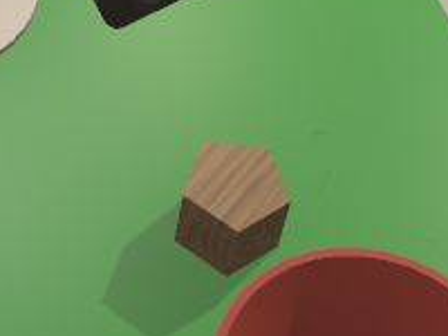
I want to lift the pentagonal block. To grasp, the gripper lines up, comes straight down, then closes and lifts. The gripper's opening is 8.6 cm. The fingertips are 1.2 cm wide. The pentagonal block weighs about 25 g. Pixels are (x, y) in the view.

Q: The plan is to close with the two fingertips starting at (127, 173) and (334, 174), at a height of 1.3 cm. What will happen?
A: It's held firmly, and lifts cleanly.
